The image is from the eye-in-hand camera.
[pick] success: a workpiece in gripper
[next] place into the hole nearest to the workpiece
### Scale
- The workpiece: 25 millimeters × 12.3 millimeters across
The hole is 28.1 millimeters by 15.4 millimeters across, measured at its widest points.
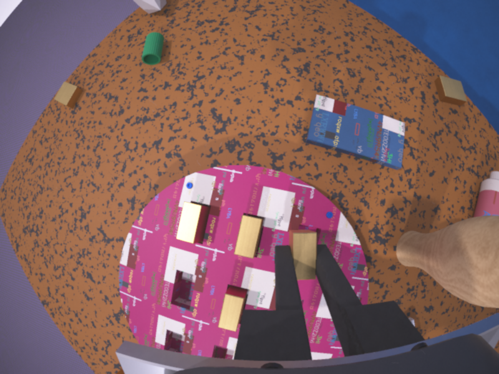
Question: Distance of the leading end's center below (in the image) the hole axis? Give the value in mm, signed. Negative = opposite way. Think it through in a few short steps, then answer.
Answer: Leading end at (298, 248), hole at (306, 246)
Gap along the axis ≈ 5.9 mm
Pushed straight in, it lands at (297, 247)
Its miss has a component of 0.8 px toward the bottom of the picture
Scale that way ≈ 1.45 px/mm
Offset = 0.8 / 1.45 = 0.6 mm
Answer: 0.6
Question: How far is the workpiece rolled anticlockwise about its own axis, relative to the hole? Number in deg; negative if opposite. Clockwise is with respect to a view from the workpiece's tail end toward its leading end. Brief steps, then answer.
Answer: Across its leading end, its midline runs from (289, 248) to (306, 248)
Matched to the hole, that would run from (289, 247) to (306, 250)
So it's rolled about 12° anticlockwise
Answer: 12
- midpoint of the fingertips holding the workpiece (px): (300, 252)
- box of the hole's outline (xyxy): [290, 224, 321, 268]
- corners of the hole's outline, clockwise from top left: (299, 224), (321, 228), (312, 268), (290, 264)
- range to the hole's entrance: 16.7 cm
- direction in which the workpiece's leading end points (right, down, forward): [0.10, 0.13, 0.99]
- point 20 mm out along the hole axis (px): (310, 250)
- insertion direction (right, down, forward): [0.09, 0.14, 0.99]
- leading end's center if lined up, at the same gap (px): (307, 247)
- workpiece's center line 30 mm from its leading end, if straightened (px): (304, 255)
